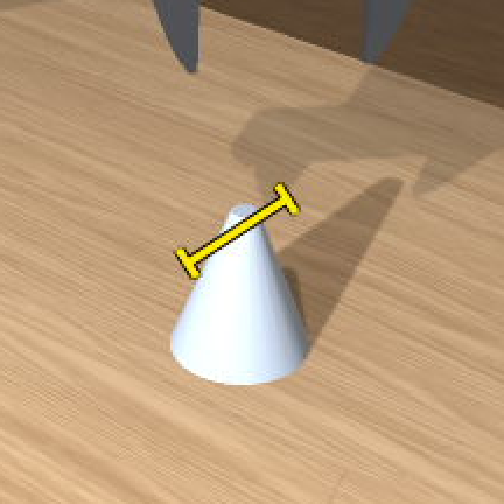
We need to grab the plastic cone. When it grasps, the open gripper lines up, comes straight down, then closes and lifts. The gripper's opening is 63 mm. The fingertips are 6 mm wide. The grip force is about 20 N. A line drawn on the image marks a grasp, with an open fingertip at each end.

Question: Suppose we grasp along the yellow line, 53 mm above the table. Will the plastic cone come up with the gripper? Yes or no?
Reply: Yes
